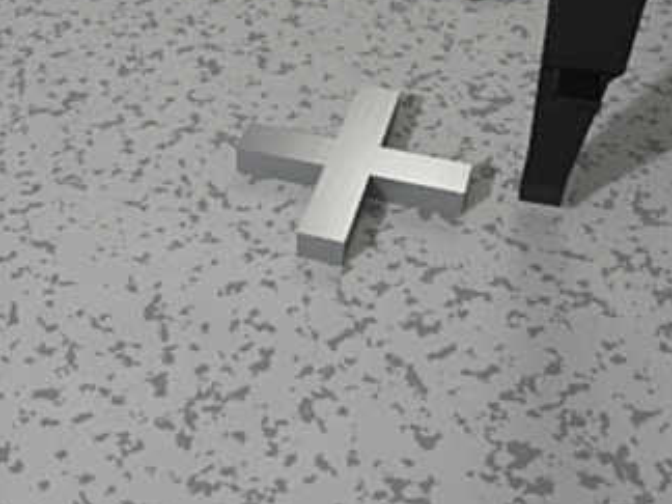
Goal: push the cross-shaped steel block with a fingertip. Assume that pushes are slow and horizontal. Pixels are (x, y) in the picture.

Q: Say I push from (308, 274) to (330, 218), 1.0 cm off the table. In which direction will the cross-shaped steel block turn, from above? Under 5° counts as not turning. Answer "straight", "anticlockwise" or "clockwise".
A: straight
